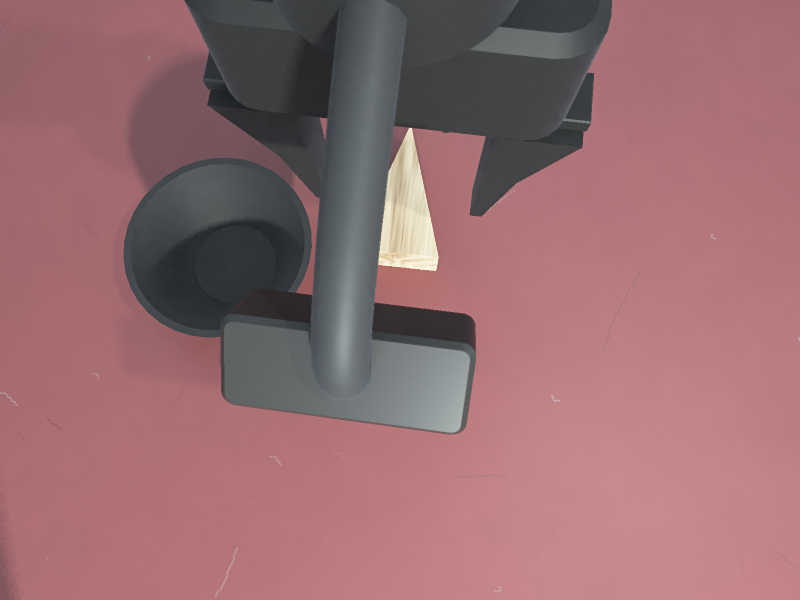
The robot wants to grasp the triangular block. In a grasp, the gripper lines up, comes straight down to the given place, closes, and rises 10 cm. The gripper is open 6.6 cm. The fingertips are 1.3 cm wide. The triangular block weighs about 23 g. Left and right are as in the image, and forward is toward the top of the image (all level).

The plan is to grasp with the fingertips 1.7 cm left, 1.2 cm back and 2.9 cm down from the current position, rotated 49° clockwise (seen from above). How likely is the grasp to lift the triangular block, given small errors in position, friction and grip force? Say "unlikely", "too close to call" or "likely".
too close to call
